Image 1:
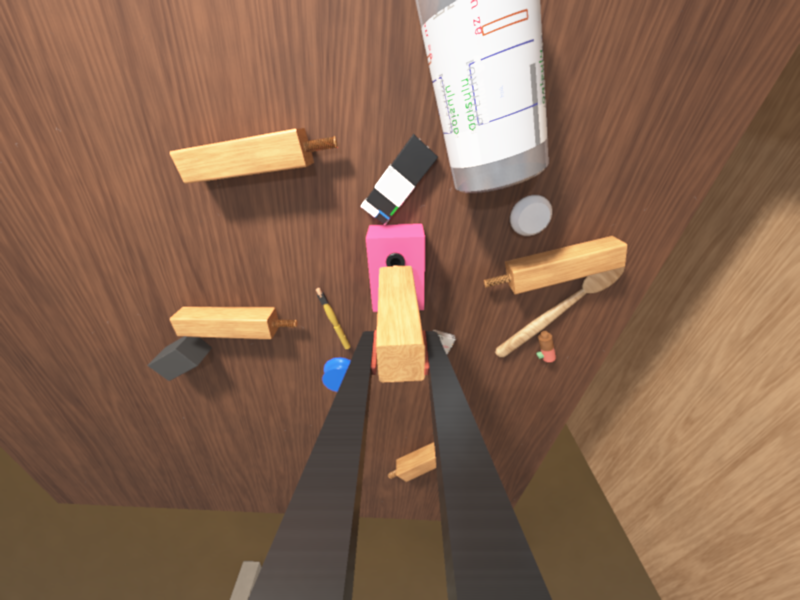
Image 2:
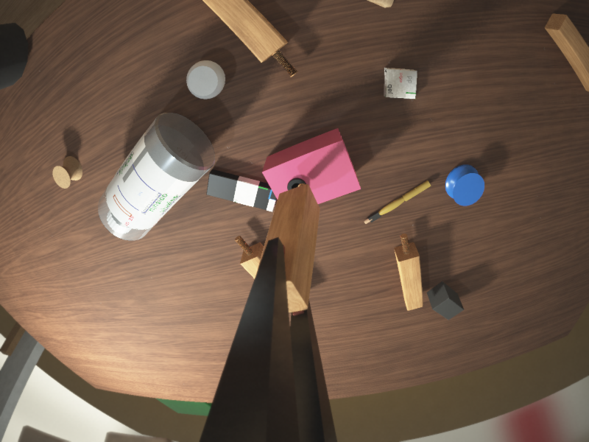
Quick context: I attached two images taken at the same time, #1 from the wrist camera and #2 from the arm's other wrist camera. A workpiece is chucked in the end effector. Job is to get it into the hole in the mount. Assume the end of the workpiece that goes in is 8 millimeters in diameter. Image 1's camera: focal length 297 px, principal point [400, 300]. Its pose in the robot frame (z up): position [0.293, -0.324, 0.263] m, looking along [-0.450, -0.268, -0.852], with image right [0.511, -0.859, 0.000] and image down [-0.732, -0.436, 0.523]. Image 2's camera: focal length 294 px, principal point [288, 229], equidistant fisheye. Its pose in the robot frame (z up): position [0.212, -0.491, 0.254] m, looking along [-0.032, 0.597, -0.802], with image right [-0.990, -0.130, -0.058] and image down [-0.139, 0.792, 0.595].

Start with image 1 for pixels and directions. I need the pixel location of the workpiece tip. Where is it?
[395, 270]
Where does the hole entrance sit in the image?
[395, 262]
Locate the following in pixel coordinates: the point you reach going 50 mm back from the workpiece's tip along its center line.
[397, 297]
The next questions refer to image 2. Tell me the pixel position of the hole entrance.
[296, 187]
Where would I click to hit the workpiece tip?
[302, 187]
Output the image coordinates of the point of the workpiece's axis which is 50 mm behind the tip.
[295, 221]
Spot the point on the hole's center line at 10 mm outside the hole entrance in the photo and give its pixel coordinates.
[296, 193]
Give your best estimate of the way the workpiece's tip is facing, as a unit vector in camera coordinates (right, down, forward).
[0.13, -0.59, 0.80]
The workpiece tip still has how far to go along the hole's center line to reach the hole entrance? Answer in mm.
3.0 mm
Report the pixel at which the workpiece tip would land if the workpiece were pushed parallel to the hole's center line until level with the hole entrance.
[302, 185]
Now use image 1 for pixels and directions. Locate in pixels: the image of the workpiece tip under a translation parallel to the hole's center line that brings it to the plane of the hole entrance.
[395, 268]
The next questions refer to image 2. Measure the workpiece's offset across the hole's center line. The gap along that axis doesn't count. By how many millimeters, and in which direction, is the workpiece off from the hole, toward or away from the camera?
2.4 mm toward the camera
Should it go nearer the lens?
No
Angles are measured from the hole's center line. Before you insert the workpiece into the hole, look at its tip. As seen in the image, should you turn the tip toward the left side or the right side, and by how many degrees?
The left side, 4 degrees
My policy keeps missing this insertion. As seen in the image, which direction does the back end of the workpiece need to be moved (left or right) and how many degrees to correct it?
Right, 4 degrees
